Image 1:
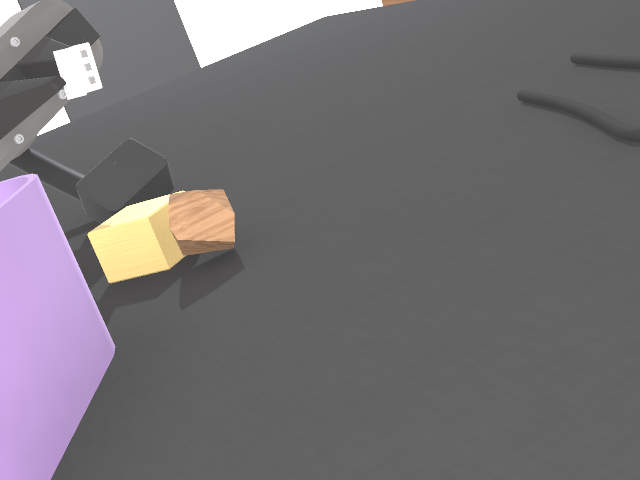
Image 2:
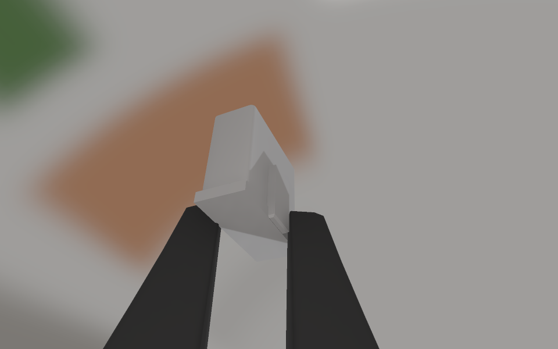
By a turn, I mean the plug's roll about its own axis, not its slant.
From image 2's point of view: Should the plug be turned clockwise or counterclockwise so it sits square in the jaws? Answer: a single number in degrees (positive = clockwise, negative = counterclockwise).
28

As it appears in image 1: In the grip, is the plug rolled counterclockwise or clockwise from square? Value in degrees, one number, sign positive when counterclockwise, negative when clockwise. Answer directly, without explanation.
-28

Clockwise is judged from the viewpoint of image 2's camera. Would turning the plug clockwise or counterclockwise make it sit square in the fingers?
clockwise

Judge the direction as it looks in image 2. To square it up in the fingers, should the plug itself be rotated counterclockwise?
no
